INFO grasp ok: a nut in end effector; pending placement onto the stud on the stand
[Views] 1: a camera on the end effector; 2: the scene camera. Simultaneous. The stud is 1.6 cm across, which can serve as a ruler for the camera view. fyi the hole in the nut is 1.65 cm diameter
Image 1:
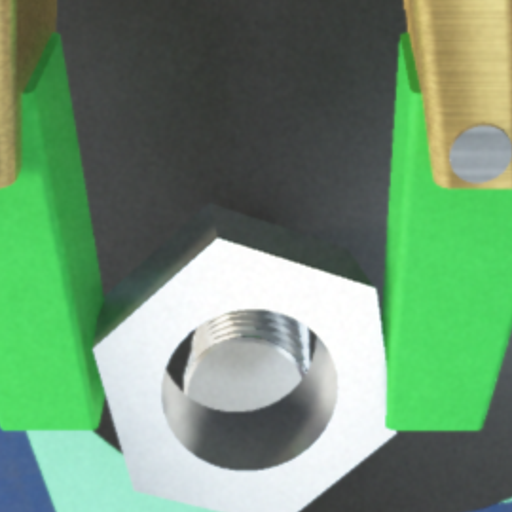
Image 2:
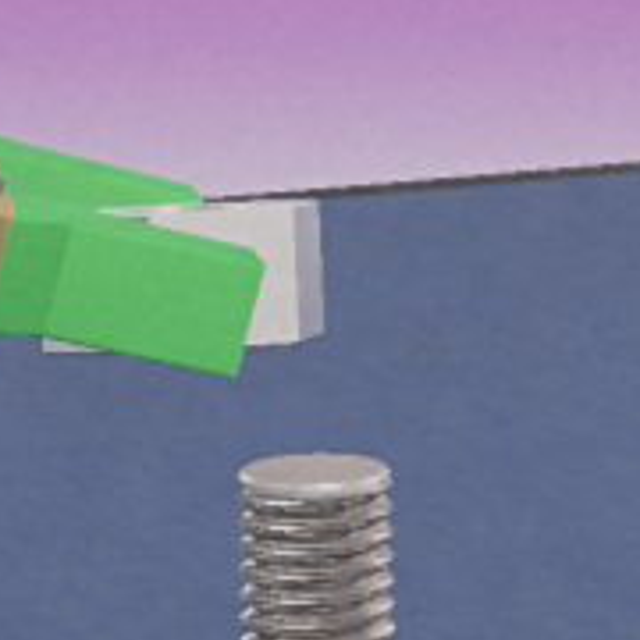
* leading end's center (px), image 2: (185, 344)
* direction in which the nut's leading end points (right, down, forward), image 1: [-0.14, -0.43, 0.89]
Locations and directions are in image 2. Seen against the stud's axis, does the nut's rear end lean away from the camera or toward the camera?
away
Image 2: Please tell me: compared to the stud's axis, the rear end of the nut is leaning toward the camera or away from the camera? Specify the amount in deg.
away, 7 degrees
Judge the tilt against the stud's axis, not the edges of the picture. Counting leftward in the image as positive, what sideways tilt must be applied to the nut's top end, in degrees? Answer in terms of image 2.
-2°
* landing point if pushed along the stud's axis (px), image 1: (243, 297)
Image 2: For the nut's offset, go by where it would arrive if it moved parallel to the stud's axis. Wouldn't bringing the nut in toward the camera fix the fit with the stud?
No
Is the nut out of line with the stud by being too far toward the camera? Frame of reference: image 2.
Yes
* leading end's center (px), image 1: (238, 340)
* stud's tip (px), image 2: (314, 469)
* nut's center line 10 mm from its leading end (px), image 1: (247, 377)
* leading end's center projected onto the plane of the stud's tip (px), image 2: (188, 477)
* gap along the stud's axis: 13.7 mm
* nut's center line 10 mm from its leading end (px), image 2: (181, 244)
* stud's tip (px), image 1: (246, 397)
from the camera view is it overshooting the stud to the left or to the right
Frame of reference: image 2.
to the left
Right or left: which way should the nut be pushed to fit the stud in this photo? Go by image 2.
It should be pushed to the right.
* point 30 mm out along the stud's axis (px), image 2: (308, 178)
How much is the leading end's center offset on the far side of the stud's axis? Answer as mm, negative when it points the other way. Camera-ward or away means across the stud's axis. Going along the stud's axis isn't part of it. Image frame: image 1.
-12.7
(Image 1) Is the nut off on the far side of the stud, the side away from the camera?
No
